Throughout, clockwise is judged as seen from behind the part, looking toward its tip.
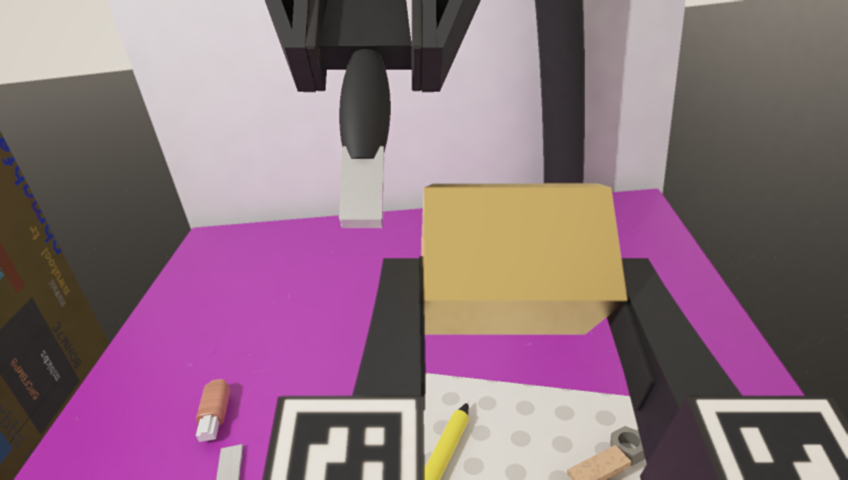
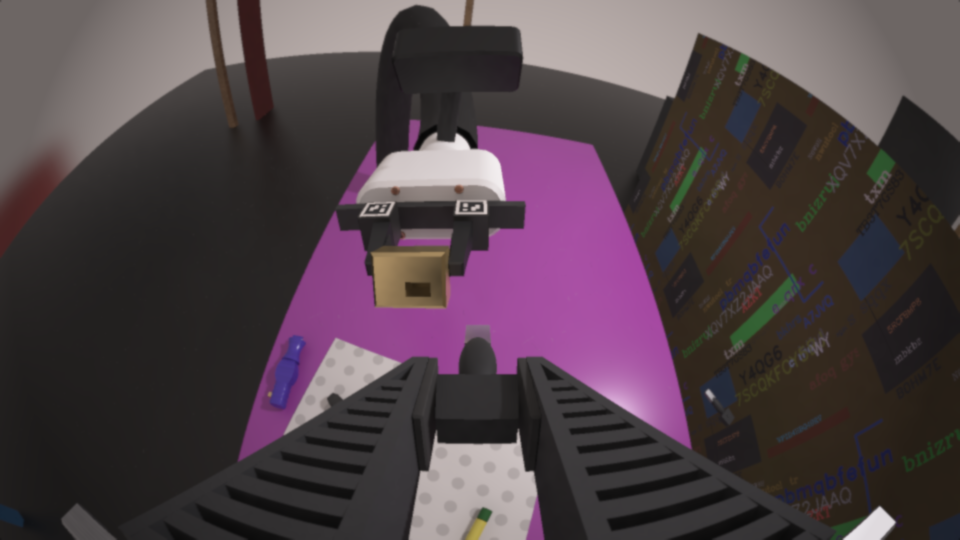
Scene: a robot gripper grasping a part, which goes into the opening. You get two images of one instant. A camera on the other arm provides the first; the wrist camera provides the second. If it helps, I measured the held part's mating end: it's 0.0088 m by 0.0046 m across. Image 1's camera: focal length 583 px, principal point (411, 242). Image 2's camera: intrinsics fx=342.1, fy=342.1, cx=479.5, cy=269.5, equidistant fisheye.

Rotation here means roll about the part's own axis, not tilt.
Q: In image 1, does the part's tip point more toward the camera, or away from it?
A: Toward

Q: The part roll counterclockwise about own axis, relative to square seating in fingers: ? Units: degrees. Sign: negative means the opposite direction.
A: 0
